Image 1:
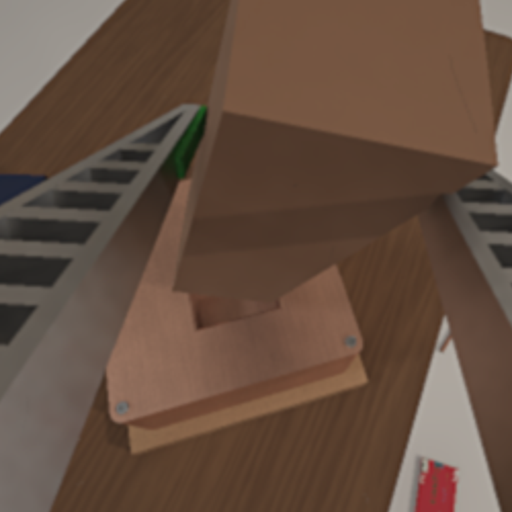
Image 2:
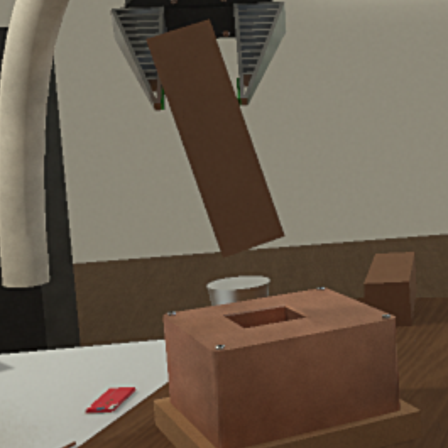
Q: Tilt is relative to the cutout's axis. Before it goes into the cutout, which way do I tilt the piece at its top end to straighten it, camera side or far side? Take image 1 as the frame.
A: Far side
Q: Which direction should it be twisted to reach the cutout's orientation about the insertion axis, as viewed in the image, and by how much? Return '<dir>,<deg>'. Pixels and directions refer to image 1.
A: counterclockwise,19
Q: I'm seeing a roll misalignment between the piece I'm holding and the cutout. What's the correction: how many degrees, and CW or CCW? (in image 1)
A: 19° CCW
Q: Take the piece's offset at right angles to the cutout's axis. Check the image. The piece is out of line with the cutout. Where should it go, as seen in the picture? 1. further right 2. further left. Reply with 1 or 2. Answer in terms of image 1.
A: 2
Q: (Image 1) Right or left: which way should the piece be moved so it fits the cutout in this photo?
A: left
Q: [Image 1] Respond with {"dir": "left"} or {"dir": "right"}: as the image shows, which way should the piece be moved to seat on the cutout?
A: {"dir": "left"}
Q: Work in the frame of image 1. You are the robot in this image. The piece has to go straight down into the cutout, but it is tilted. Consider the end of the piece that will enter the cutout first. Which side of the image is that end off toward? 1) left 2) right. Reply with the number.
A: 1
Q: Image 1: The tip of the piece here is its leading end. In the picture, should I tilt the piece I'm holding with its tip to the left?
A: No
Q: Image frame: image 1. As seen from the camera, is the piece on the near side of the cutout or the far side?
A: near
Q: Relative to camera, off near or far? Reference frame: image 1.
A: Near
